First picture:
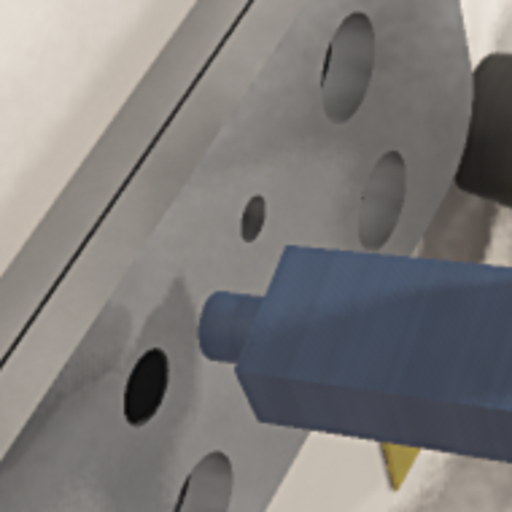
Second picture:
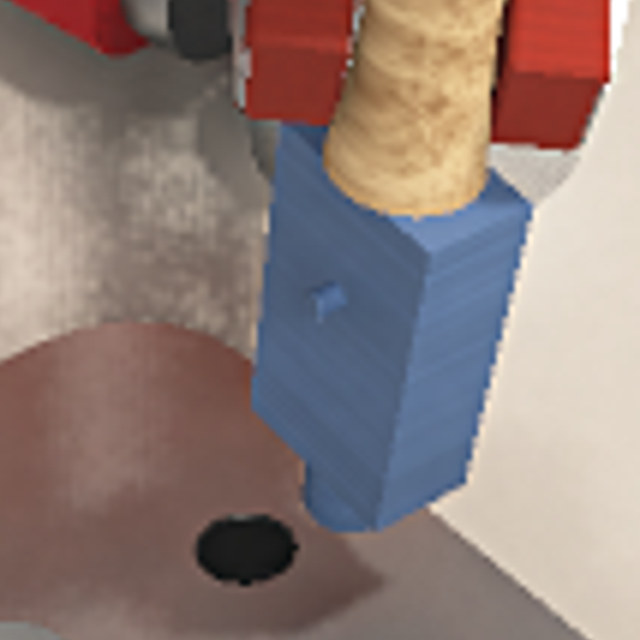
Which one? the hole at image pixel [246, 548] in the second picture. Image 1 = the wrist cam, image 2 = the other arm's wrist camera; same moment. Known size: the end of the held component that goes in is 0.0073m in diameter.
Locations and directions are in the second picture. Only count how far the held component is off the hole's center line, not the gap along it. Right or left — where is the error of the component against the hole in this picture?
Right
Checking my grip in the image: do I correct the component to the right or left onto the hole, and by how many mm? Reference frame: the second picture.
Left, 8 mm
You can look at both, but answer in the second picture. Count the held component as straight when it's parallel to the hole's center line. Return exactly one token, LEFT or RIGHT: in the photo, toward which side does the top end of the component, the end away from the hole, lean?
RIGHT
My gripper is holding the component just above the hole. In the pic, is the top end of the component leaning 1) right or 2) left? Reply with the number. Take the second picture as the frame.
1
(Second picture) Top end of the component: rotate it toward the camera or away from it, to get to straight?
Away
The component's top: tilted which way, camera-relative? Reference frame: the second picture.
Toward the camera.
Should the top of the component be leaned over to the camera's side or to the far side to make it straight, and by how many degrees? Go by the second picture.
To the far side, 5.5 degrees.
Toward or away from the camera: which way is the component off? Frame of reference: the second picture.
Toward the camera
